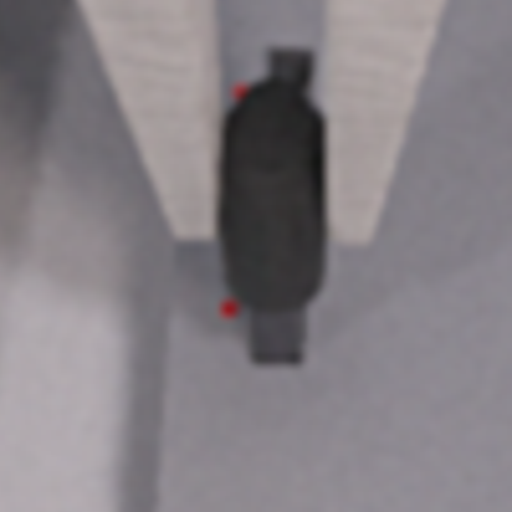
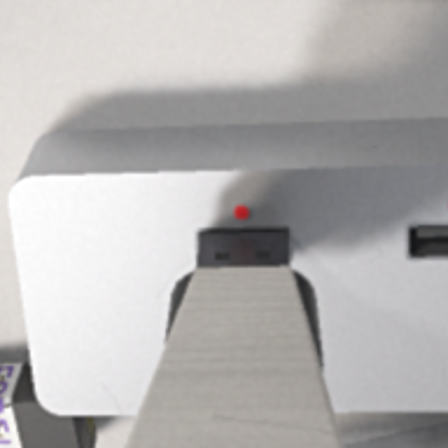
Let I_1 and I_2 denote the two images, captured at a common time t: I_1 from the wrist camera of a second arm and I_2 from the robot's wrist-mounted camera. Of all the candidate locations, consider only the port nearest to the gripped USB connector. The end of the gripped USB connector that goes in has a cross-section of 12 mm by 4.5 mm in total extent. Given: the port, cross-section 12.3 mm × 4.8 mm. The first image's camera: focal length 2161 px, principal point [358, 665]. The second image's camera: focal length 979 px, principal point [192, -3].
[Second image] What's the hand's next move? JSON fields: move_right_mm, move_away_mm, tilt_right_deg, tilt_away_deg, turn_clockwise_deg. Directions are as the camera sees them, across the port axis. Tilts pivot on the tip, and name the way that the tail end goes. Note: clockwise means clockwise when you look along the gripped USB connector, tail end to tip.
{"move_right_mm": 0.0, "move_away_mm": 0.0, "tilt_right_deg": 0, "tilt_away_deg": 0, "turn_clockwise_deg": 0}
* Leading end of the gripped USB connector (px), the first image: [278, 310]
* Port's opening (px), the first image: [279, 311]
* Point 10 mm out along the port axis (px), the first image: [277, 255]
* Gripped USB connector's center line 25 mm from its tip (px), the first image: [273, 158]
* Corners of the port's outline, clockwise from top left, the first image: [258, 261], [304, 262], [300, 362], [253, 361]
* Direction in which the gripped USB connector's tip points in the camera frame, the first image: [-0.01, 0.42, 0.91]
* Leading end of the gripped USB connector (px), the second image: [243, 246]
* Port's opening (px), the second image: [243, 245]
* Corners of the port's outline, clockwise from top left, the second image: [196, 231], [288, 228], [290, 260], [199, 262]
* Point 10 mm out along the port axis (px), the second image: [242, 290]
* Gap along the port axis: 0.2 mm
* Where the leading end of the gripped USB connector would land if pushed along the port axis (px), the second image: [243, 245]
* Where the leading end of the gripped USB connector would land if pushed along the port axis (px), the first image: [278, 311]
